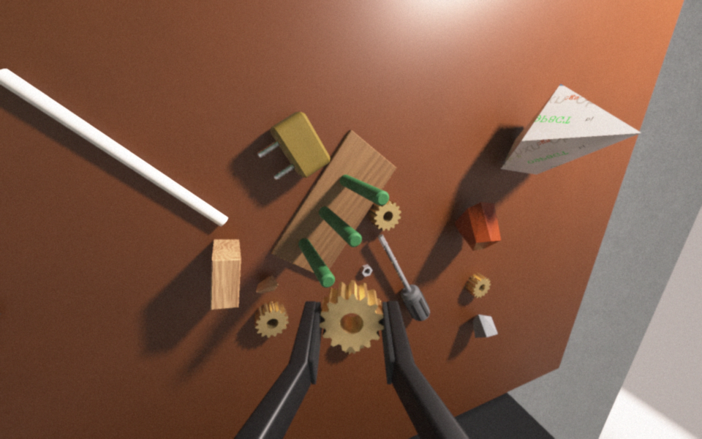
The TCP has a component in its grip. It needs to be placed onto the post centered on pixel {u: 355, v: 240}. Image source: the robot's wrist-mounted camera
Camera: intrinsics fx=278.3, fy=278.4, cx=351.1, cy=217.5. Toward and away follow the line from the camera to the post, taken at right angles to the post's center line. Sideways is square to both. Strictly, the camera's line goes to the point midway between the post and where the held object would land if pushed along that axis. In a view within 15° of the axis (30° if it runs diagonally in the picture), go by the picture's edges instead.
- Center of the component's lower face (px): (351, 307)
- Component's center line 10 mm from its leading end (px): (351, 319)
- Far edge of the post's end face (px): (358, 244)
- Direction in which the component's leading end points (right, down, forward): [0.00, -0.24, 0.97]
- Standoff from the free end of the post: 47.0 mm
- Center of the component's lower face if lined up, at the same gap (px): (394, 276)
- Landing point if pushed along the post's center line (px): (322, 263)
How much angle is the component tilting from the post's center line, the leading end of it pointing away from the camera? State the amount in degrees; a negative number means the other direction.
18
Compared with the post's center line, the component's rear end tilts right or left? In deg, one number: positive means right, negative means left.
-15
